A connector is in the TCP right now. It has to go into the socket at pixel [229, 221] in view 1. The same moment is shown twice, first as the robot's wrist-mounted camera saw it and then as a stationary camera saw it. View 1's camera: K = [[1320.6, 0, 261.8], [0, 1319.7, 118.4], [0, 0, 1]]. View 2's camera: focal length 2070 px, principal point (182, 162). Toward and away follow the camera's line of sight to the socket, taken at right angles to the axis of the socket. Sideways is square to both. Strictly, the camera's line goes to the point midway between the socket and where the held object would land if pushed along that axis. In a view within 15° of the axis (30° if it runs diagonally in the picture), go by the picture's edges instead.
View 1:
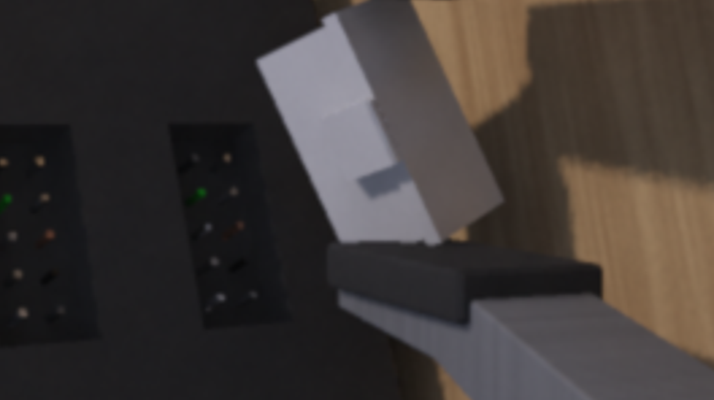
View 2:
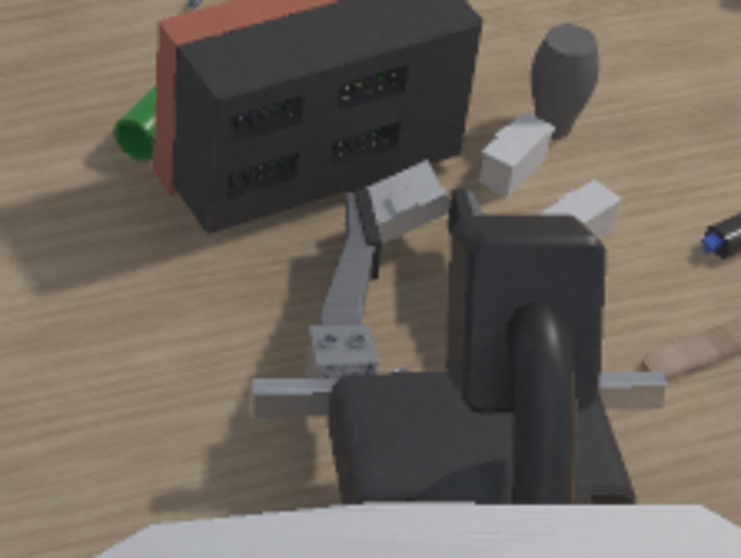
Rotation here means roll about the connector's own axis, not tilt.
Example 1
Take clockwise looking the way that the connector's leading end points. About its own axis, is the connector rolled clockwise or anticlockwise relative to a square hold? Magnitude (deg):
Anticlockwise, 20 degrees

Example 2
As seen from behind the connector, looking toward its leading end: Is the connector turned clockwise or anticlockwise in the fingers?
Anticlockwise

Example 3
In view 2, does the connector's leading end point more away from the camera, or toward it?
Away

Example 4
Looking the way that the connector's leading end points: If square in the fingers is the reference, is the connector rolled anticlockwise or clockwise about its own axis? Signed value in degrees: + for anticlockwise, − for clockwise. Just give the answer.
20
